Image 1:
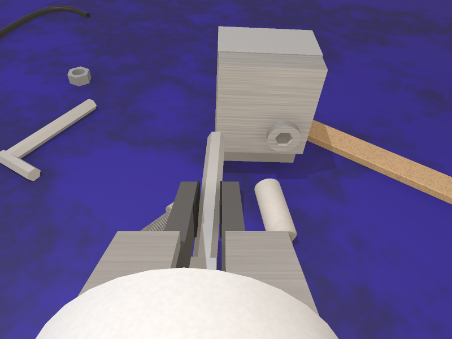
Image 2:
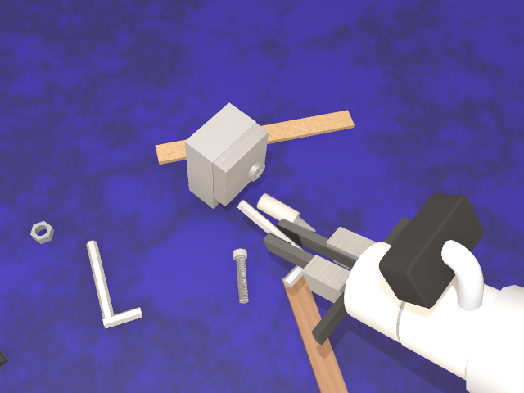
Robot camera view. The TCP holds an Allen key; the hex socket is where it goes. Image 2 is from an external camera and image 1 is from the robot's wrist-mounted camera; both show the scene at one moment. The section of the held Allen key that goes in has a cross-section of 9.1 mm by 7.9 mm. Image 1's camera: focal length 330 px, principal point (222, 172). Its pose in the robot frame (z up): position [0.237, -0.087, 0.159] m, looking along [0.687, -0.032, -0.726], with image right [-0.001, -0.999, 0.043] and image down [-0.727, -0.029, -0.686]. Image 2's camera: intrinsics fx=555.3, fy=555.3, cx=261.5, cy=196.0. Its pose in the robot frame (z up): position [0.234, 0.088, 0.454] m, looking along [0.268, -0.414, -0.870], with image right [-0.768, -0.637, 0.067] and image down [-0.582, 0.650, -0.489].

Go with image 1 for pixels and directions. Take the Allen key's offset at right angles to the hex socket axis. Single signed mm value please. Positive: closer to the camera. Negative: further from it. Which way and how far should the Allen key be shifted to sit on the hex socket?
-17.0

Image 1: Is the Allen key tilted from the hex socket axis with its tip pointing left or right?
Right
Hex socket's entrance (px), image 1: (283, 139)
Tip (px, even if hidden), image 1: (216, 136)
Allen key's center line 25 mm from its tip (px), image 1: (213, 171)
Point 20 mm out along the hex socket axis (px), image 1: (288, 164)
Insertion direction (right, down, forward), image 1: [0.00, -0.73, 0.69]
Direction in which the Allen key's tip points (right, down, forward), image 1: [0.05, -0.72, 0.69]
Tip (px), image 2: (240, 203)
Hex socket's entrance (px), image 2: (258, 172)
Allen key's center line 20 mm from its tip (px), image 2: (258, 218)
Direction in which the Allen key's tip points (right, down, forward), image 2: [-0.74, -0.61, 0.29]
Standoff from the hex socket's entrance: 12.0 mm
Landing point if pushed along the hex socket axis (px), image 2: (229, 195)
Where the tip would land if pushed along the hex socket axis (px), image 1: (216, 122)

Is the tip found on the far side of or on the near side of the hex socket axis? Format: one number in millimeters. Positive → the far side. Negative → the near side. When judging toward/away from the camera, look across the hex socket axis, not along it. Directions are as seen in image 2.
-26.0

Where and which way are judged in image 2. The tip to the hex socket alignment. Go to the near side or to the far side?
Far side
